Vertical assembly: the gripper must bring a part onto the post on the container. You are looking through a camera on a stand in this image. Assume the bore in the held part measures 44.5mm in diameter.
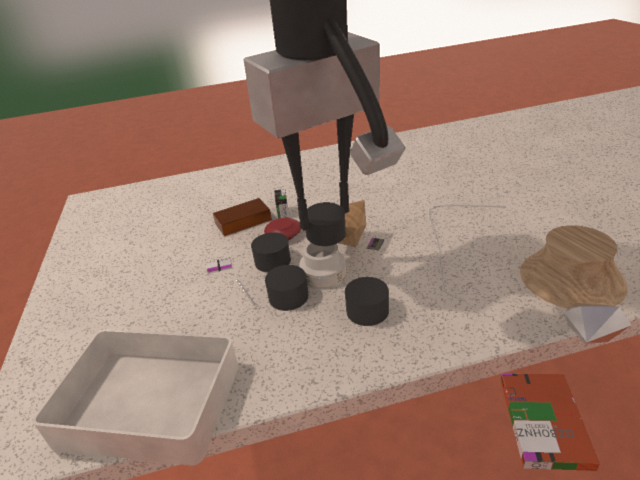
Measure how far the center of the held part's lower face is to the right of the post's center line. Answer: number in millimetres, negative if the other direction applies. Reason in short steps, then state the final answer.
Bottom at (325, 234), post at (320, 248)
Gap along the axis ≈ 13.6 mm
Pushed straight on, it lands at (326, 243)
Its miss has a component of 6.6 px to the right
Scale that way ≈ 0.83 px/mm
Offset = 6.6 / 0.83 = 8.0 mm
Answer: 8.0
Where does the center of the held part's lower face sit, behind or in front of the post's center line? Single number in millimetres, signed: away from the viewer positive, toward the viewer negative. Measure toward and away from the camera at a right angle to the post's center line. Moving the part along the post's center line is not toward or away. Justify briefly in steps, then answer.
Bottom at (325, 234), post at (320, 248)
Gap along the axis ≈ 13.6 mm
Pushed straight on, it lands at (326, 243)
Its miss has a component of 4.6 px away from the viewer
Scale that way ≈ 0.47 px/mm
Offset = 4.6 / 0.47 = 9.8 mm
Answer: 9.8
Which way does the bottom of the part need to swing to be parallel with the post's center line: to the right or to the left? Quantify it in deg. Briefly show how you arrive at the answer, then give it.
Bottom at (325, 234)
30 mm back along its center line: (324, 213)
If it were straight, that would be at (323, 212)
The difference has a component of 0.5 px to the right
At about 0.86 px/mm, that's 0.5 / 0.86 = 0.6 mm
Its upper end leans asin(0.6 / 30) = 1° that way, so its bottom points to the left
Answer: Right, 1 deg
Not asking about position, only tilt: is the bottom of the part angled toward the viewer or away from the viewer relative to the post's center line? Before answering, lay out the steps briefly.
If it were straight, the part would be seen about 57° from end-on
It's seen about 53° from end-on
Its upper end leans 57 - 53 = 4° toward the viewer, so its bottom points away from the viewer
Answer: Away
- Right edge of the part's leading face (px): (345, 232)
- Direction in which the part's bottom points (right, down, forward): [0.07, 0.79, 0.61]
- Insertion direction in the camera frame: [0.09, 0.82, 0.56]
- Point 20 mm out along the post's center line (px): (319, 234)
